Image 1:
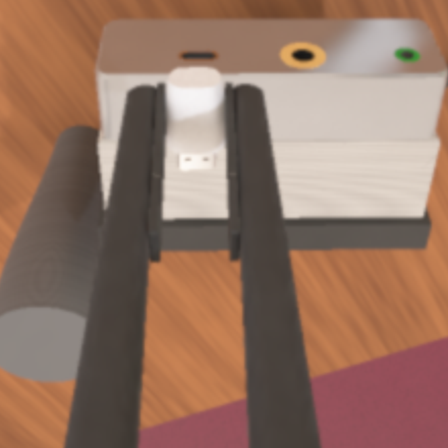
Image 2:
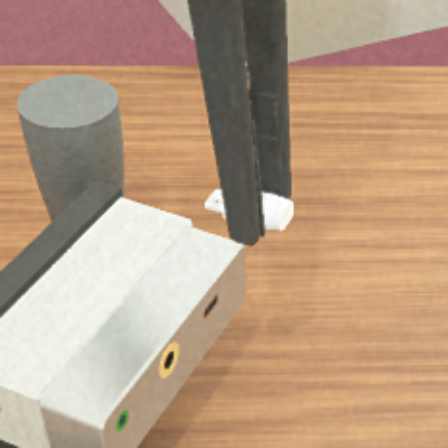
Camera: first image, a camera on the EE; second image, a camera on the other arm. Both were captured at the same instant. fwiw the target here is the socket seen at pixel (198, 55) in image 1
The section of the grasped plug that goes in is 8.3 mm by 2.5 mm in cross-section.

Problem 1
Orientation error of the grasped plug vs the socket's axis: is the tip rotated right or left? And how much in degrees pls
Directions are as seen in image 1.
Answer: right, 0.5 deg

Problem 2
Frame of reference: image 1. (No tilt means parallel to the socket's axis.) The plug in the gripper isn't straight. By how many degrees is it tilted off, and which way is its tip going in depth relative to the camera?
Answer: 5.2°, tip away from the camera

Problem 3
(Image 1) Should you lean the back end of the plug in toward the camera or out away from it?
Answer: away

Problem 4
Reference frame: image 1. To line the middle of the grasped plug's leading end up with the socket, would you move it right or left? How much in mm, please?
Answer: right, 1 mm

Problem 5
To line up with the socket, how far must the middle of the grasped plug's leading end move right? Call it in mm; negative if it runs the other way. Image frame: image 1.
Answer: +1

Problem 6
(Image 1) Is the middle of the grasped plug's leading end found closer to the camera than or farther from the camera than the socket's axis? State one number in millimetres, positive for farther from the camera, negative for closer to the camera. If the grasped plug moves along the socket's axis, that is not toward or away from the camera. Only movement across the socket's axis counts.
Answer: -44

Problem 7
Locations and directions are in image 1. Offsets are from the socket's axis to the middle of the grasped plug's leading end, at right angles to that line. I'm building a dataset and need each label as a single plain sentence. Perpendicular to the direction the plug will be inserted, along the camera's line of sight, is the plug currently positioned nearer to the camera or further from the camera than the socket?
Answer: It is positioned nearer to the camera.

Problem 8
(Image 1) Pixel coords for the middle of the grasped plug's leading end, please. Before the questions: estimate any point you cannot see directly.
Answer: (196, 165)

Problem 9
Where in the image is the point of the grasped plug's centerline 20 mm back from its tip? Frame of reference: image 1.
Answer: (195, 96)

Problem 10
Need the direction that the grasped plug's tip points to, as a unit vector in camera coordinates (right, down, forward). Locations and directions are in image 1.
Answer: [0.00, 0.75, 0.66]

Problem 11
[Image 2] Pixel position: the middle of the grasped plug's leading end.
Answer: (210, 198)

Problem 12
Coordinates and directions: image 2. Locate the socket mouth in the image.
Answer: (210, 306)

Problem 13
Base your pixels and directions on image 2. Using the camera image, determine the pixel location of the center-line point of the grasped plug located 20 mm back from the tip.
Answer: (271, 212)

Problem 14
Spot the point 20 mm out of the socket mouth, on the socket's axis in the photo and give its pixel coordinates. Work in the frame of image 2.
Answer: (265, 325)

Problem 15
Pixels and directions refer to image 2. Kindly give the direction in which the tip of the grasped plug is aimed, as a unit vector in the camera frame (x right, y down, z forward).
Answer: [-0.91, -0.26, 0.32]

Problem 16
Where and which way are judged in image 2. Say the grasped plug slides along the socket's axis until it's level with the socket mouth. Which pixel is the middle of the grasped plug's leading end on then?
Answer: (205, 197)

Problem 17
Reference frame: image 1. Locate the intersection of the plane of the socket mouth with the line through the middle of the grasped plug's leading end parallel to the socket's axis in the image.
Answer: (196, 171)
